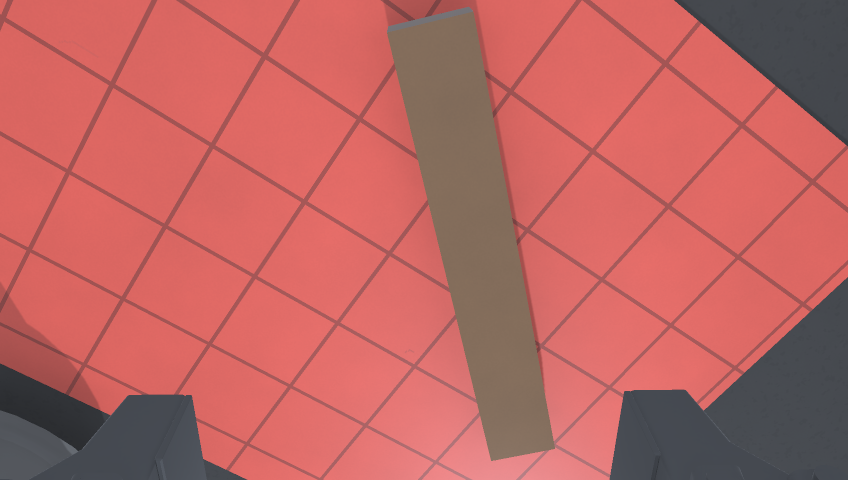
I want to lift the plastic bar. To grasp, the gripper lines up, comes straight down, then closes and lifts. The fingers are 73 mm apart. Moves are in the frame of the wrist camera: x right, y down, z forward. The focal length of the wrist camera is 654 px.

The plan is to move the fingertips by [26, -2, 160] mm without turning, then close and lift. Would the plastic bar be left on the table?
No.

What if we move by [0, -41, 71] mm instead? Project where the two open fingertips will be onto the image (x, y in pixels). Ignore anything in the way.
[286, 222] and [542, 222]

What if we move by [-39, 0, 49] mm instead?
[112, 385] and [405, 382]
